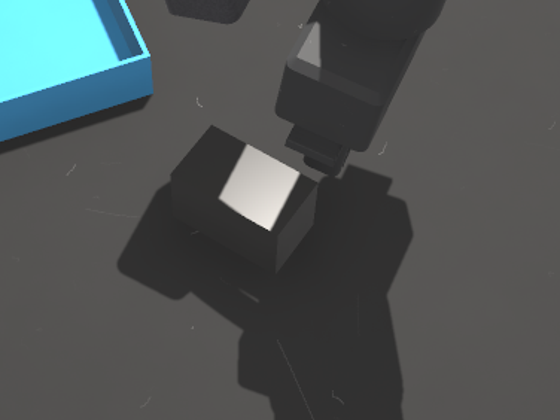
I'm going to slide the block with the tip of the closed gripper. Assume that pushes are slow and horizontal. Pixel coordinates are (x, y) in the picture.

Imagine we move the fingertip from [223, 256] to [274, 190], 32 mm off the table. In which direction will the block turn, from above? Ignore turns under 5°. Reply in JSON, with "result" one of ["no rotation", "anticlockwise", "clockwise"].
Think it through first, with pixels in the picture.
In the picture, it goes mostly up.
The center of mass is at [243, 199]. Projected to the push's height, it's at [243, 187].
The push's line passes right of the center of mass.
Pushing up, right of the center of mass, turns it counterclockwise.
Answer: {"result": "anticlockwise"}
